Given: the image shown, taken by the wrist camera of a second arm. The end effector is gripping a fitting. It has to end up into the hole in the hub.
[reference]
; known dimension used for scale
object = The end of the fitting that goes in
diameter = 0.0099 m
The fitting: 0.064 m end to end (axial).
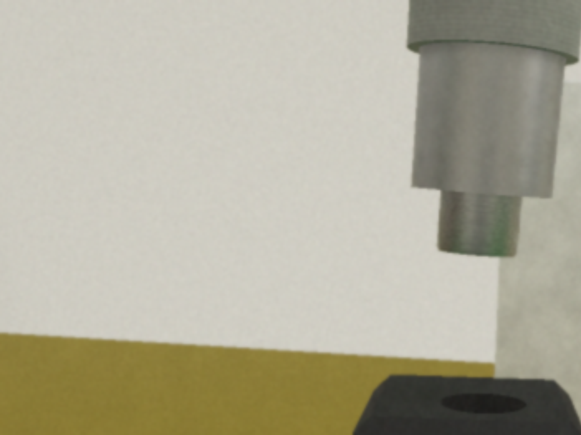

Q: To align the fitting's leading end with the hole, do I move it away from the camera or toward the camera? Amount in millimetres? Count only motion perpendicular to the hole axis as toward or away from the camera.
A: Toward, 7.5 mm
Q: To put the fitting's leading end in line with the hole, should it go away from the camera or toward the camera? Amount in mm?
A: Toward, 7.5 mm
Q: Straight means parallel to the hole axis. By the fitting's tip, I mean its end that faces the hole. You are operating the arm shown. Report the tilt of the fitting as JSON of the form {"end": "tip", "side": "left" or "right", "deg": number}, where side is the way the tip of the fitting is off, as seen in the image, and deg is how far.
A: {"end": "tip", "side": "left", "deg": 2.8}
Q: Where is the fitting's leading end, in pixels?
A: (476, 253)
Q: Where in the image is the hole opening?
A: (483, 403)
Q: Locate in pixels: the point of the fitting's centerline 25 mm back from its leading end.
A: (494, 35)
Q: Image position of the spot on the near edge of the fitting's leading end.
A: (476, 255)
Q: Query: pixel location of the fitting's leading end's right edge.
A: (515, 256)
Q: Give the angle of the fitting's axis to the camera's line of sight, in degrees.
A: 86.0°
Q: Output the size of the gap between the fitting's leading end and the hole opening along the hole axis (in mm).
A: 16.9 mm
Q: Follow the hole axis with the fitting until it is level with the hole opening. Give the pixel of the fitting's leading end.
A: (472, 388)
